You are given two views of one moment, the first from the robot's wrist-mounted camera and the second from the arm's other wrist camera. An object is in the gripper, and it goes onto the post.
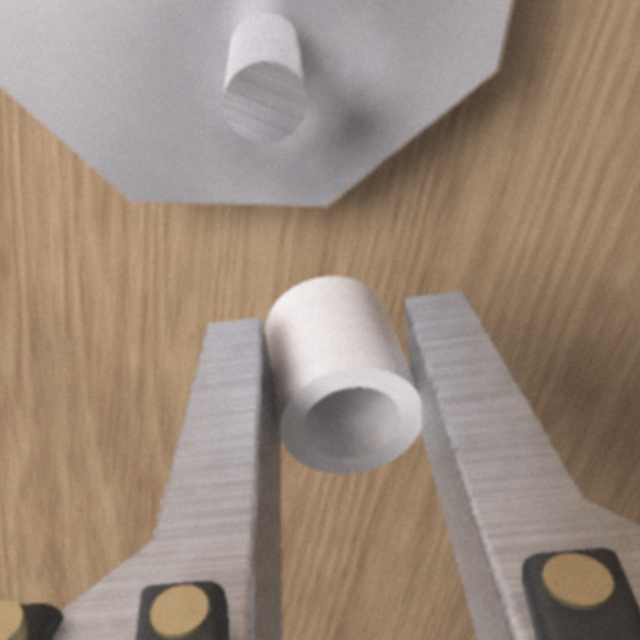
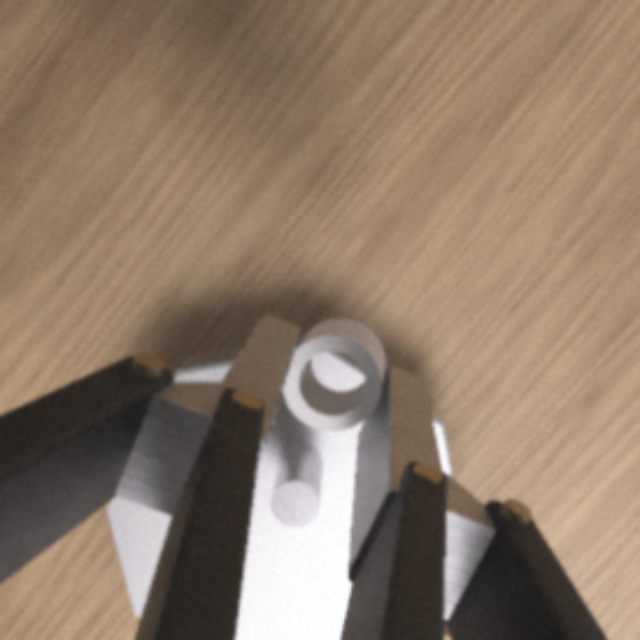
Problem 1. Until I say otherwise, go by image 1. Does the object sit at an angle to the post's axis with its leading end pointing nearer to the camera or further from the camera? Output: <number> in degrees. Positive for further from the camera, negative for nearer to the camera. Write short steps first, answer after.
Leading end at (326, 327)
20 mm back along its center line: (350, 417)
If it were straight, that would be at (336, 416)
The difference has a component of 1.5 px further from the camera
At about 5.6 px/mm, that's 1.5 / 5.6 = 0.3 mm
Its tail end leans asin(0.3 / 20) = 1° that way, so its leading end points nearer to the camera
=> -1
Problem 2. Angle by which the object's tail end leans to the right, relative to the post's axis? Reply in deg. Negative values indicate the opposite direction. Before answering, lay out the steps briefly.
Leading end at (326, 327)
20 mm back along its center line: (350, 417)
If it were straight, that would be at (336, 416)
The difference has a component of 13.2 px to the right
At about 7.65 px/mm, that's 13.2 / 7.65 = 1.7 mm
Its tail end leans asin(1.7 / 20) = 5° that way, so its leading end points to the left
=> 5
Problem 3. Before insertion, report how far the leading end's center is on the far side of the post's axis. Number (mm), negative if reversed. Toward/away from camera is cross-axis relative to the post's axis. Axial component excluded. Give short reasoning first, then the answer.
Image 1: leading end at (326, 327), post at (265, 103)
Image 2: leading end at (341, 361), post at (295, 504)
Let g be the gap along the axis, d the offset away from image 1's camera, and s the offset to the right in image 1
s ≈ 6.2 mm
In image 1 it looks 33.5 mm out along the axis: 0.33 g + 0.94 d - 0.08 s = 33.5
In image 2 it looks -31.0 mm out along the axis: 0.4 g - 0.87 d - 0.29 s = -31.0
Solving: g = 3.2 mm, d = 35.0 mm
=> 35.0
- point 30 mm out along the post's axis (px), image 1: (265, 207)
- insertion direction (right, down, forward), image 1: [0.04, -0.56, 0.83]
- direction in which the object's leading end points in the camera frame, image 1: [-0.04, -0.56, 0.83]
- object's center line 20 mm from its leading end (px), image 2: (332, 382)
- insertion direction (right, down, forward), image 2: [-0.06, -0.23, 0.97]
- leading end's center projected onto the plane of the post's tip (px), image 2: (341, 358)
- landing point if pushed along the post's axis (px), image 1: (324, 314)
